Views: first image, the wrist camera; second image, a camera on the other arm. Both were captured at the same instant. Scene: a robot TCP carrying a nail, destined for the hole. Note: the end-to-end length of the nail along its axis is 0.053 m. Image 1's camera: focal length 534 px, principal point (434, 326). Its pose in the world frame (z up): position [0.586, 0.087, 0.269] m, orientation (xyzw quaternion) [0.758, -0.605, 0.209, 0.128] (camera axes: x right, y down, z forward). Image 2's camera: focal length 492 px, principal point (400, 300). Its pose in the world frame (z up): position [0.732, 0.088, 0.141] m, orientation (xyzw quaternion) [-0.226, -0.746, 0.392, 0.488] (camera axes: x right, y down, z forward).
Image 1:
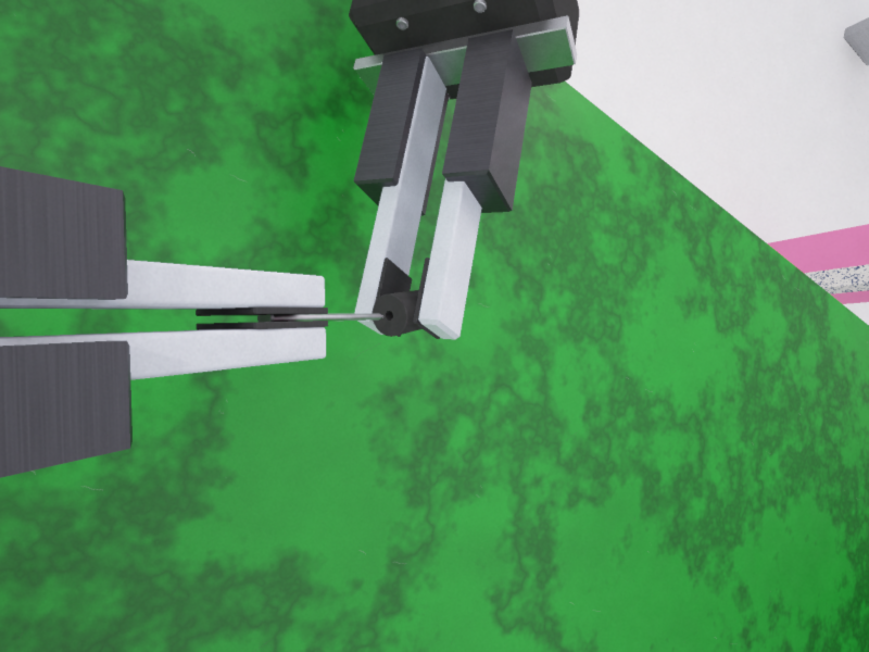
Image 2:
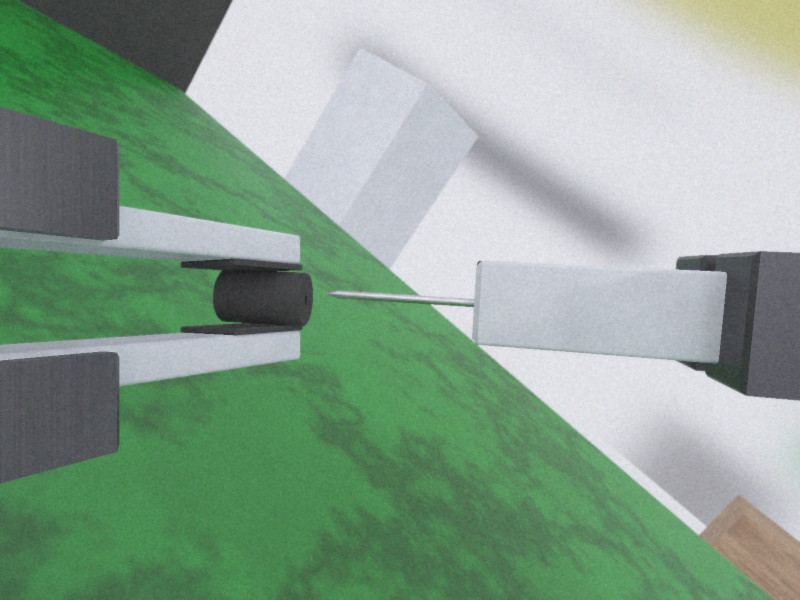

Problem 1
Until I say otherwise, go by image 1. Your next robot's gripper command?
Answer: Swing the nail's rear end 6° down in the image, pivoting on its tip. Shift the nail 2.0 mm away from the camera. Then push it straight in.
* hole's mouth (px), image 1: (388, 315)
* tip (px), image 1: (384, 316)
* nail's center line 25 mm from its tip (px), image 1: (335, 317)
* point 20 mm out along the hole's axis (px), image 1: (353, 322)
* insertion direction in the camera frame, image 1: [0.49, -0.13, 0.86]
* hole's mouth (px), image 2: (306, 299)
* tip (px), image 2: (327, 293)
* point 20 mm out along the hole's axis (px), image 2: (376, 303)
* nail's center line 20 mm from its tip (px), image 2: (397, 298)
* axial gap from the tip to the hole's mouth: 5.9 mm
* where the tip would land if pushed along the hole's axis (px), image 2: (306, 292)
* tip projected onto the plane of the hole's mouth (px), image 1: (393, 314)
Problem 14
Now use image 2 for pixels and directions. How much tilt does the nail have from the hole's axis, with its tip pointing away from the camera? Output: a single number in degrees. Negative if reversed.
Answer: +6
